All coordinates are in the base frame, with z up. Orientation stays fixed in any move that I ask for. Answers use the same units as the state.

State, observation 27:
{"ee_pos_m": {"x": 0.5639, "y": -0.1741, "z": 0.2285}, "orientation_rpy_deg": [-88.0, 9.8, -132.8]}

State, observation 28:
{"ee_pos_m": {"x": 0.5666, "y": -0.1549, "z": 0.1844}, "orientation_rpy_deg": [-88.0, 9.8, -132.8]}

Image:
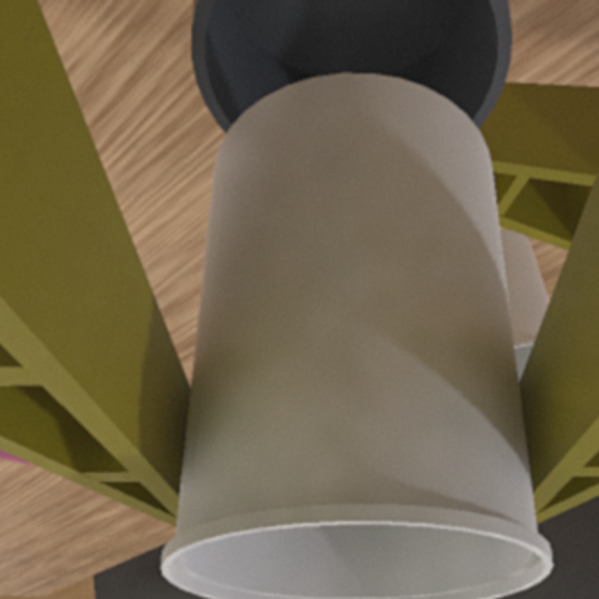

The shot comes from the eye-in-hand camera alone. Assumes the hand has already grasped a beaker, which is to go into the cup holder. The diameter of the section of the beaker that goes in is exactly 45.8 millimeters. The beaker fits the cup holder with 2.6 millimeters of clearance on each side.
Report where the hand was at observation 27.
{"x": 0.5639, "y": -0.1741, "z": 0.2285}
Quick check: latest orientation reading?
[-88.0, 9.8, -132.8]
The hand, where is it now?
{"x": 0.5666, "y": -0.1549, "z": 0.1844}
